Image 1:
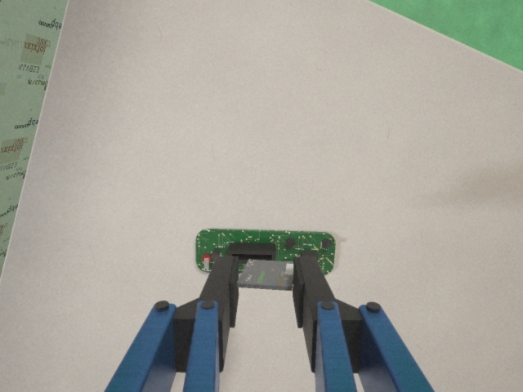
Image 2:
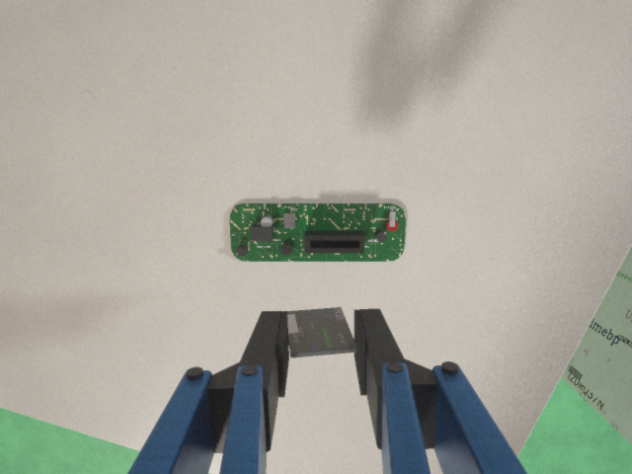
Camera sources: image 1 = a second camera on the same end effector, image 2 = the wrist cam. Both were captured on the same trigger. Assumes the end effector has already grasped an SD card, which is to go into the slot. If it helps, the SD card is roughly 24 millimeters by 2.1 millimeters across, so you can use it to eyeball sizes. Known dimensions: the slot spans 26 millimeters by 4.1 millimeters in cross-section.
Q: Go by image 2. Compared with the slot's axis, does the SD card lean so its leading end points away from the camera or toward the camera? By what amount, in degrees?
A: 6 degrees toward
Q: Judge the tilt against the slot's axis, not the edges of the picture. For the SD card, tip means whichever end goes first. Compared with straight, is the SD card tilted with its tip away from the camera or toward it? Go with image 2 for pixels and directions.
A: It's tilted with its tip toward the camera.
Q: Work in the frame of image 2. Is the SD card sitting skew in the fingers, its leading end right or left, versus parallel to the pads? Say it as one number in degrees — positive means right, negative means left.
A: -7
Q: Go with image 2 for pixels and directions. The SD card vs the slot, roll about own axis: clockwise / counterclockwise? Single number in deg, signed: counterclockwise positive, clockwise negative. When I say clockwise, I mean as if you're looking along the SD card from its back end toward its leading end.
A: 1
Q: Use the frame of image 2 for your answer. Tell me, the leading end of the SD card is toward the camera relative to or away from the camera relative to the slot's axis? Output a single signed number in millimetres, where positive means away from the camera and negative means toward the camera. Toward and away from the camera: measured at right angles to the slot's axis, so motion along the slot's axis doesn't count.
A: 17.6
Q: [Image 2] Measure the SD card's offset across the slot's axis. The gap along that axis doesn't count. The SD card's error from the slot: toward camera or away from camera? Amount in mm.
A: Away from camera, 17.6 mm.
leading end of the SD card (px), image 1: [271, 262]
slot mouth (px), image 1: [252, 257]
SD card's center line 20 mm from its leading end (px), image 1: [267, 276]
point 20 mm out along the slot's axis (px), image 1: [251, 271]
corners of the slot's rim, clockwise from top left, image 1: [232, 253], [272, 254], [271, 260], [232, 259]
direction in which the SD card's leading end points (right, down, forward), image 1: [0.13, -0.15, 0.98]
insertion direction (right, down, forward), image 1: [0.00, -0.26, 0.97]
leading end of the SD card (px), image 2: [313, 311]
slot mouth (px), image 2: [334, 244]
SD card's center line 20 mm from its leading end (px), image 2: [319, 335]
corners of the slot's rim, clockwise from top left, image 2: [309, 240], [360, 240], [359, 248], [309, 248]
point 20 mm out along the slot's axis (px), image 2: [336, 254]
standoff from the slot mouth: 46.1 mm
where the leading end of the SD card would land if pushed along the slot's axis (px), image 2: [313, 278]
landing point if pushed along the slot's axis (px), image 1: [269, 231]
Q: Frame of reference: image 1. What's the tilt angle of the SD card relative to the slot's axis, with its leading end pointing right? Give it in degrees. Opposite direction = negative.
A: 7
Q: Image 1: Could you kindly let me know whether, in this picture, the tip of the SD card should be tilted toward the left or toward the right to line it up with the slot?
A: The tip should be tilted toward the left.
